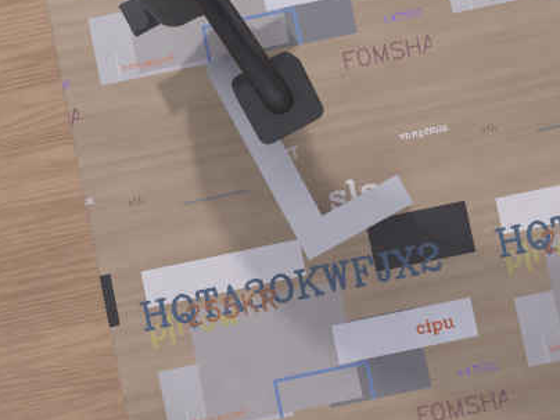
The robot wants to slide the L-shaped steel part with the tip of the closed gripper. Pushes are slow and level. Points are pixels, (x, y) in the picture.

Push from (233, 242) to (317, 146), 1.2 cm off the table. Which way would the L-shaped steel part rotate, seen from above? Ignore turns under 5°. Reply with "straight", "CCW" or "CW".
straight
